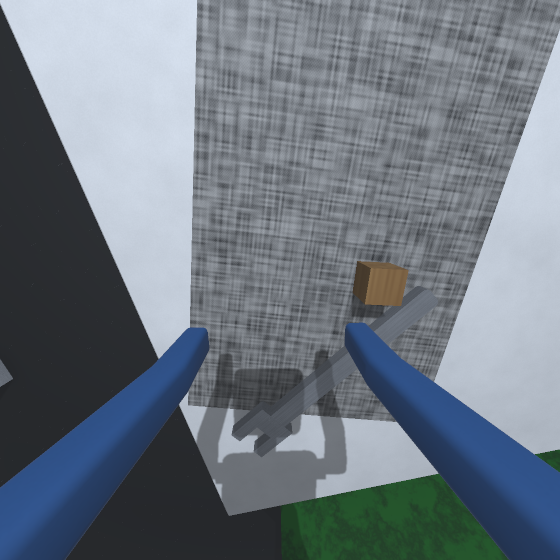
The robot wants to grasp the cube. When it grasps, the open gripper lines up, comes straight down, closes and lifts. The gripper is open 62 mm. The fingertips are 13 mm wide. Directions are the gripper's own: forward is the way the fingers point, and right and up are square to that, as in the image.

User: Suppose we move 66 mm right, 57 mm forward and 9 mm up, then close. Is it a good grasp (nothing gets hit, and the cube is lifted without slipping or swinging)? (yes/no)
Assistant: yes

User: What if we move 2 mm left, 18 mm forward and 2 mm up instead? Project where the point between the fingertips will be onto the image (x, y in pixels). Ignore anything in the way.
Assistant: [272, 317]

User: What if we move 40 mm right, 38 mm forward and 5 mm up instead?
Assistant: [340, 297]

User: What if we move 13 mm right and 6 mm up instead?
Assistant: [305, 325]

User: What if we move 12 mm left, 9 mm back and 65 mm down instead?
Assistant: [255, 466]

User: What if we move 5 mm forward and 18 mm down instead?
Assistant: [277, 364]

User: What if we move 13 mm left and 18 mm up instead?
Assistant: [246, 301]

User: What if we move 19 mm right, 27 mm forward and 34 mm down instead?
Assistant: [309, 364]
